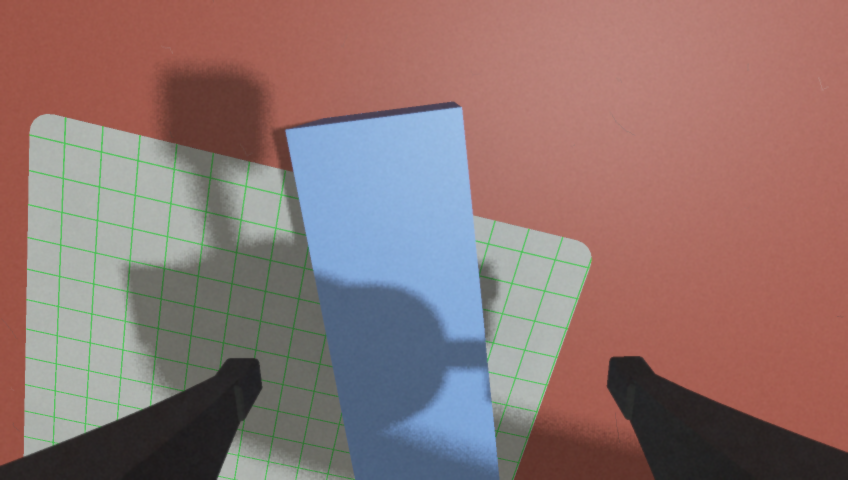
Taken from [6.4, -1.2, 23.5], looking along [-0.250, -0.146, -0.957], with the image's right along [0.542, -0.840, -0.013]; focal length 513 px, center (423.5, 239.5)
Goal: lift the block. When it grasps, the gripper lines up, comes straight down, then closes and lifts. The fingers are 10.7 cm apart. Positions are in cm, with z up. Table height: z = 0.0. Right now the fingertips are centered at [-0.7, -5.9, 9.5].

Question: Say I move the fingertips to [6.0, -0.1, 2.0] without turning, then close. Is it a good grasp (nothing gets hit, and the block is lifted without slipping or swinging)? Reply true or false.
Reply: false
